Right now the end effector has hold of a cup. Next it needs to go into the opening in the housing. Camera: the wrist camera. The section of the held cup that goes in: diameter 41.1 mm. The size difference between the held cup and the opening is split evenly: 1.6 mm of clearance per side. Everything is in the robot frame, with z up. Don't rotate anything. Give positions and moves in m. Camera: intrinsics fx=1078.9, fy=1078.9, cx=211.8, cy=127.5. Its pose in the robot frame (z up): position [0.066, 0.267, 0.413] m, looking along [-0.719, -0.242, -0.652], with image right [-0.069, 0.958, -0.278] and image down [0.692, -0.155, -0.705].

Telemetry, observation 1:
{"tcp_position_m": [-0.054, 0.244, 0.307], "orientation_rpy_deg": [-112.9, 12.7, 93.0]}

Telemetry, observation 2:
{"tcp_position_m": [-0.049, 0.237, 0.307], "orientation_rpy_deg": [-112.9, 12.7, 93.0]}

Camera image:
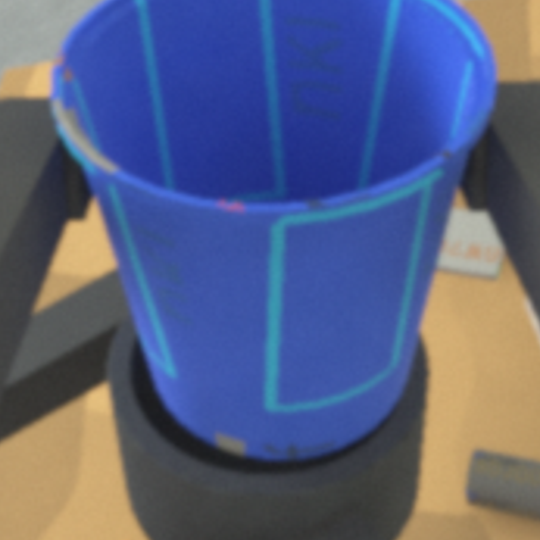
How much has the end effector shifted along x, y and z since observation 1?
[0.005, -0.007, 0.000]
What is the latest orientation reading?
[-112.9, 12.7, 93.0]
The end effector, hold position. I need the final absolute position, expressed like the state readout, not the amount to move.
[-0.049, 0.237, 0.307]
